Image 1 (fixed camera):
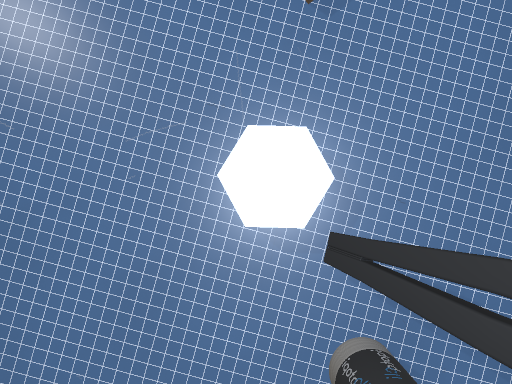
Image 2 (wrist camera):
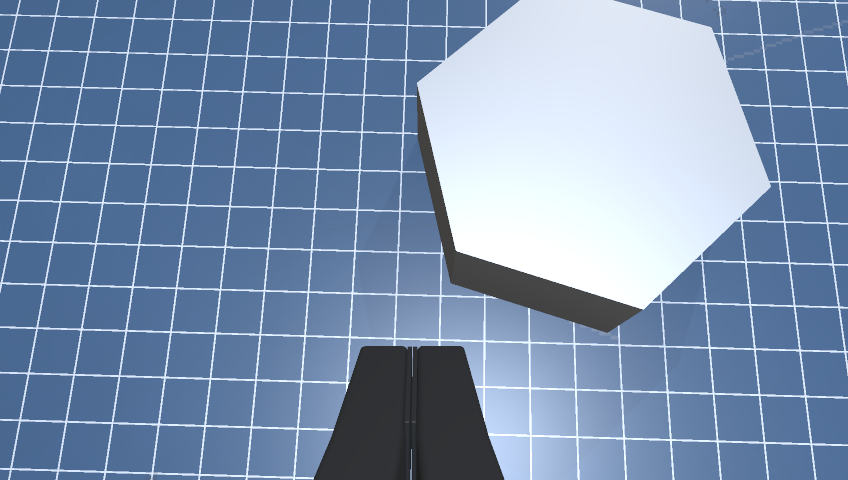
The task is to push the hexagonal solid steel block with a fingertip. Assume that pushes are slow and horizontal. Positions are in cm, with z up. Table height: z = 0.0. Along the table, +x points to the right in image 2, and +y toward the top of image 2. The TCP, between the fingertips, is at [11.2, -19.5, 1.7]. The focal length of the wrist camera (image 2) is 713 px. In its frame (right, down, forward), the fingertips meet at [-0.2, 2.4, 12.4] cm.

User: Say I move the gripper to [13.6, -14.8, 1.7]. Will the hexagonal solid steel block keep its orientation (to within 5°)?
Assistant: No.
